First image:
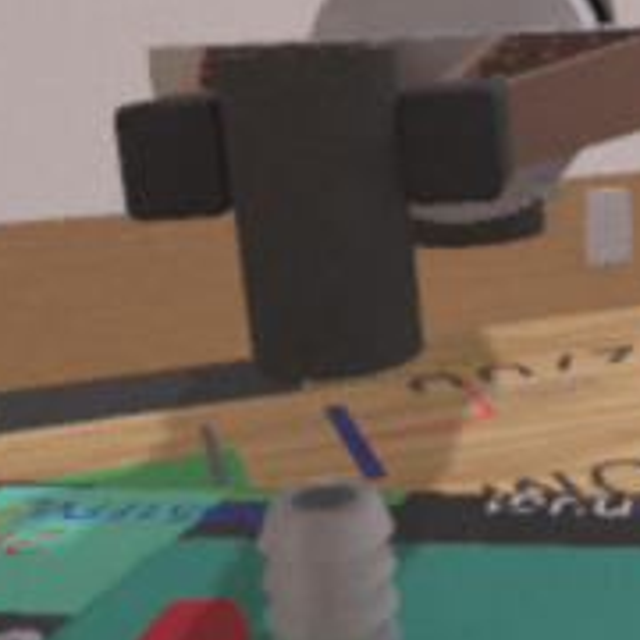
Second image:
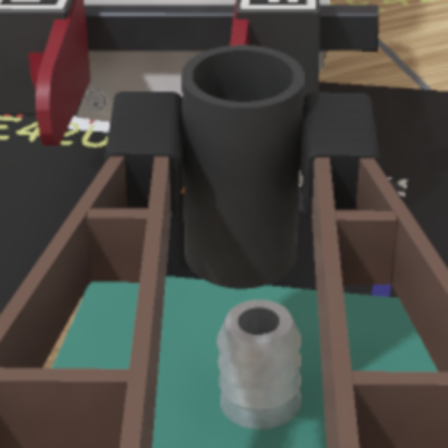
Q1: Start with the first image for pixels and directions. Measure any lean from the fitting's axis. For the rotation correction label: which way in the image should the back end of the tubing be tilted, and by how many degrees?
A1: Right, 2°
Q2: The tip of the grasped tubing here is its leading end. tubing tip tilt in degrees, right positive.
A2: 2
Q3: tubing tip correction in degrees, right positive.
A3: -2
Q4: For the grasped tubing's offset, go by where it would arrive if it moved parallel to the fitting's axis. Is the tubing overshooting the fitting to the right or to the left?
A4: right
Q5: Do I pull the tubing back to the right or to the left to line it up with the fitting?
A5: left
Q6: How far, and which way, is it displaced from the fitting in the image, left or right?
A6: 2.7 mm right
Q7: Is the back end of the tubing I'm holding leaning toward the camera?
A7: No.
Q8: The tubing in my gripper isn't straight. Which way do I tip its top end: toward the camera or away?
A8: Toward the camera.
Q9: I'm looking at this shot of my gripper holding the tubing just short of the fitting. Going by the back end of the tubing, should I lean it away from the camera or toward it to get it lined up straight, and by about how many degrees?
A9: Toward the camera, 2°
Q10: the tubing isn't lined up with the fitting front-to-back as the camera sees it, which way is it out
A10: back, away from the camera
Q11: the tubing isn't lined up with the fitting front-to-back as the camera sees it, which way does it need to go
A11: forward, toward the camera
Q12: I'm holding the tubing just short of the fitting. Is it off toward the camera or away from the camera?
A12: It's off away from the camera.
